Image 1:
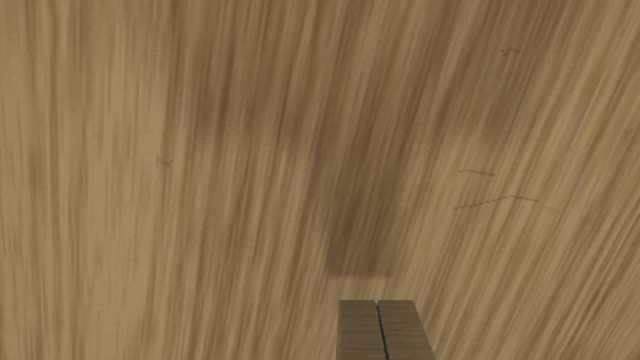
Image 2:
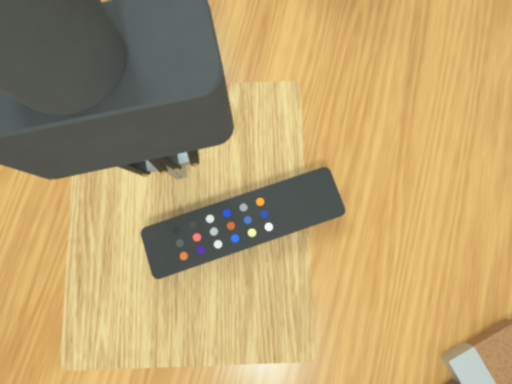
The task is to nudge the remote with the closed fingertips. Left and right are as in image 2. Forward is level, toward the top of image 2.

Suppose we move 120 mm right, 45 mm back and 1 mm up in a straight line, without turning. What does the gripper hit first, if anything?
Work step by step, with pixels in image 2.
Path of the gripper's tip: [180, 170] to [309, 217]
Height above the table: 15 mm to 16 mm
After 52 mm, a finger hits the remote at [239, 195].
Answer: The remote
